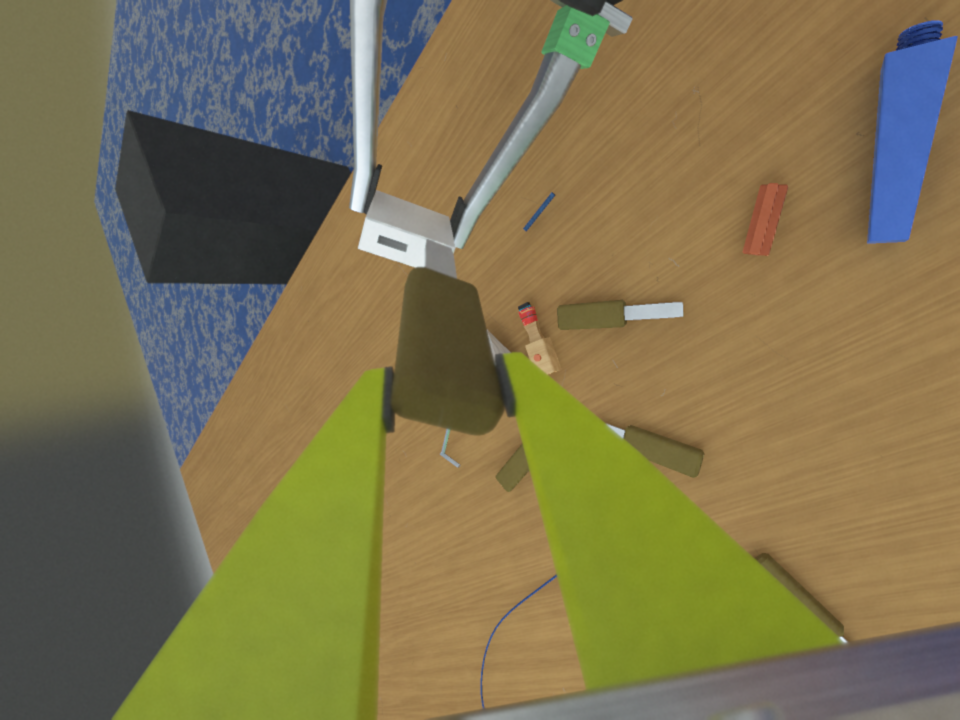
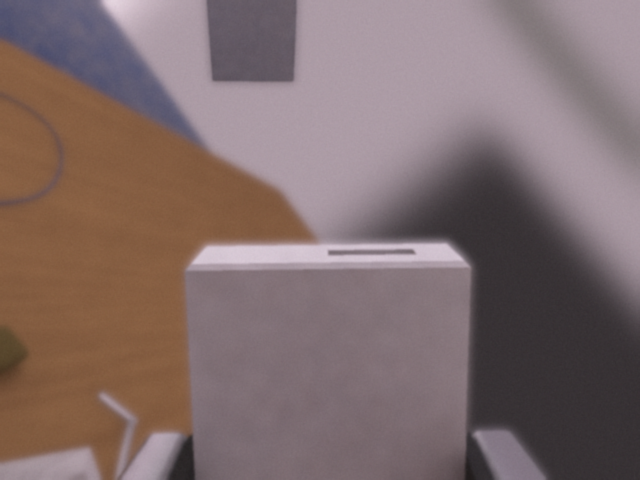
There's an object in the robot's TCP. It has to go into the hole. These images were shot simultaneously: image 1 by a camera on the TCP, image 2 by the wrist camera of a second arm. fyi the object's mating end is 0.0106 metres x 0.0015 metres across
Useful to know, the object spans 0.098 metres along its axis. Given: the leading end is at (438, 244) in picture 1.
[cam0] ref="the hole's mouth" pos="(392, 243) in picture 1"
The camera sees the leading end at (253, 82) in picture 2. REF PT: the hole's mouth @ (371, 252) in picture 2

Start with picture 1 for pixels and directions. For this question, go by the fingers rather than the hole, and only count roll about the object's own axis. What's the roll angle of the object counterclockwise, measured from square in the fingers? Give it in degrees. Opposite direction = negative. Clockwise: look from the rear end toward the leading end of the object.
-27
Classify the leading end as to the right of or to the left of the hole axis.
right
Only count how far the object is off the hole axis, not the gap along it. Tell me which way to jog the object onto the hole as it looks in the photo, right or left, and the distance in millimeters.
Left, 18 millimeters
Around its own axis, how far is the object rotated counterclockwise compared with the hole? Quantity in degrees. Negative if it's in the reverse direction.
-2
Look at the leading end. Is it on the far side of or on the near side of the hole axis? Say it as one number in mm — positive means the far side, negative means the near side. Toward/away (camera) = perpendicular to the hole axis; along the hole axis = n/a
-9
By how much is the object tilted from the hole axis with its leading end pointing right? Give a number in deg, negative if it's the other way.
1
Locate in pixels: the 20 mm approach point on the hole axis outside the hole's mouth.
(389, 260)
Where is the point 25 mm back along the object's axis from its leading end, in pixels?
(440, 268)
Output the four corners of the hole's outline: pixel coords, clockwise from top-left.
(378, 234), (408, 244), (406, 252), (376, 242)
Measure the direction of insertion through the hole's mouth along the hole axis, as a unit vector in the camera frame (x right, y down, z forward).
[-0.12, -0.55, 0.83]
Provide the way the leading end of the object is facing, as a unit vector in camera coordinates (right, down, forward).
[-0.10, -0.54, 0.83]
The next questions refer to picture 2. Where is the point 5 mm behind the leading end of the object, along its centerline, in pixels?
(252, 38)
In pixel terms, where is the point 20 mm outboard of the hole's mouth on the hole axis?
(371, 114)
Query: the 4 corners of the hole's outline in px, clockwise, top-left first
(327, 250), (412, 249), (416, 254), (328, 255)
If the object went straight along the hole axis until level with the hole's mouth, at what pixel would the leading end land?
(259, 275)
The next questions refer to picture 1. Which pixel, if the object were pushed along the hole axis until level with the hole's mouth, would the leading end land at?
(436, 226)
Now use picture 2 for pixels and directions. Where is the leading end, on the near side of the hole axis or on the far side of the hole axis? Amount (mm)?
near side, 14 mm
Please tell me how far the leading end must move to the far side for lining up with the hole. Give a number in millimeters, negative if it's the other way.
14
